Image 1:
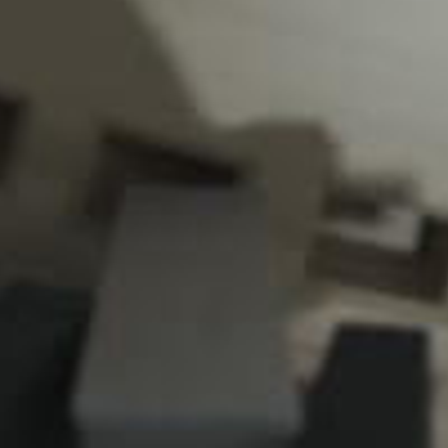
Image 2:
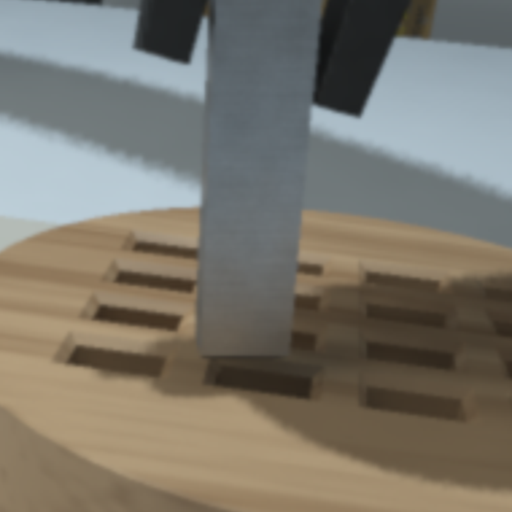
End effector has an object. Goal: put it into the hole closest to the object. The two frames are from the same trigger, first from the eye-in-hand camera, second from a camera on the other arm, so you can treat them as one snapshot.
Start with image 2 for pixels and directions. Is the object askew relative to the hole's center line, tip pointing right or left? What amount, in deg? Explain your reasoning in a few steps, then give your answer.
Tip at [240, 347]
50 mm back along its center line: [260, 58]
If it were straight, that would be at [277, 59]
The difference has a component of 17.6 px left
At about 6.33 px/mm, that's 17.6 / 6.33 = 2.8 mm
Its tail end leans asin(2.8 / 50) = 3° that way, so its tip points right
Answer: Right, 3°

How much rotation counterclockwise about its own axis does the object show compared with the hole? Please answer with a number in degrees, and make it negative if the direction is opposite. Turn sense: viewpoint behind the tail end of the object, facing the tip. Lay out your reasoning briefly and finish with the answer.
Across its tip, its midline runs from [201, 348] to [280, 347]
Matched to the hole, that would run from [201, 344] to [280, 351]
So it's rolled about 13° counterclockwise
Answer: 13

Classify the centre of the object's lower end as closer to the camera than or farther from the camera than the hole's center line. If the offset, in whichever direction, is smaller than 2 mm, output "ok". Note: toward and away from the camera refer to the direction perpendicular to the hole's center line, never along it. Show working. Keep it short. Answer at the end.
Image 2: tip at [240, 347], hole at [265, 375]
Image 1: tip at [196, 226], hole at [159, 196]
Let g be the gap along the axis, d the offset away from image 2's camera, and s the offset to the right in image 2
s ≈ -5.0 mm
In image 2 it looks 4.3 mm out along the axis: 0.91 g + 0.42 d + 0.01 s = 4.3
In image 1 it looks 1.7 mm out along the axis: 0.28 g + 0.95 d + 0.14 s = 1.7
Solving: g = 4.2 mm, d = 1.3 mm
Answer: ok
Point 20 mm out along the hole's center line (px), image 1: [141, 246]
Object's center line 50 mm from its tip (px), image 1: [191, 393]
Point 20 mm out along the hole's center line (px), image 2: [279, 270]
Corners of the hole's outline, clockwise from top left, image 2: [220, 355], [314, 368], [311, 395], [213, 381]
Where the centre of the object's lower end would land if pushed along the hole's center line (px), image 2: [238, 368]
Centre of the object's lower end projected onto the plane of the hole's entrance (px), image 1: [198, 217]
